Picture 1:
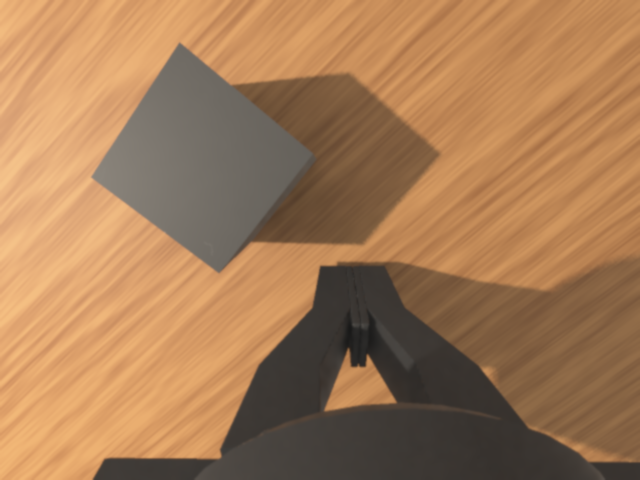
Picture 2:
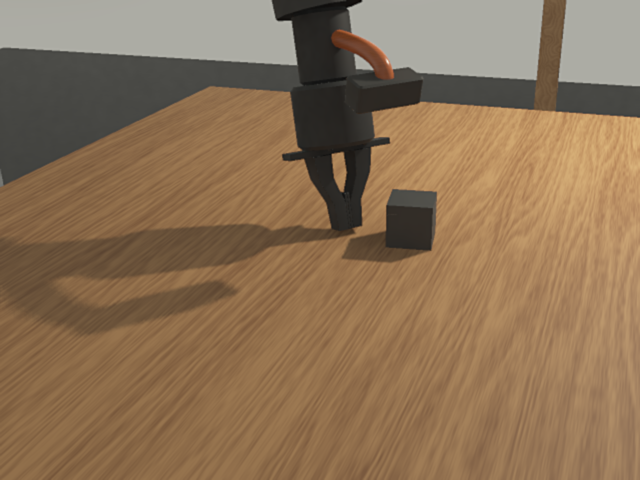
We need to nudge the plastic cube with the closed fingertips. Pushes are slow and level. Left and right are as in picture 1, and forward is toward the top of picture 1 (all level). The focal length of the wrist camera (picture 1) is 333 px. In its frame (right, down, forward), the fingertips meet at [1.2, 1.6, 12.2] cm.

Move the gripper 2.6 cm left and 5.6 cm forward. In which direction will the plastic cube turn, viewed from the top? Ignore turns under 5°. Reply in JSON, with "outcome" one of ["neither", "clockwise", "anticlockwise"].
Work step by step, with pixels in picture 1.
The push goes from [351, 284] to [276, 123].
In picture 1, it goes mostly up.
The center of mass is at [224, 166]. Projected to the push's height, it's at [237, 167].
The push's line passes right of the center of mass.
Pushing up, right of the center of mass, turns it counterclockwise.
Answer: {"outcome": "anticlockwise"}
